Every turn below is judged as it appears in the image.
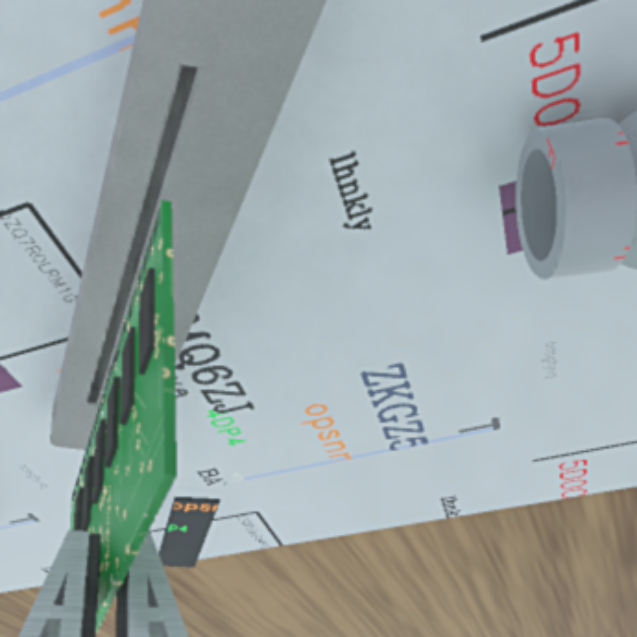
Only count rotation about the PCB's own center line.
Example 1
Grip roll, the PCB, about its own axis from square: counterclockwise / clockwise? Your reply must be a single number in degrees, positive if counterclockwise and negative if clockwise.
-10
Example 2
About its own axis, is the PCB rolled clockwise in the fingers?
yes
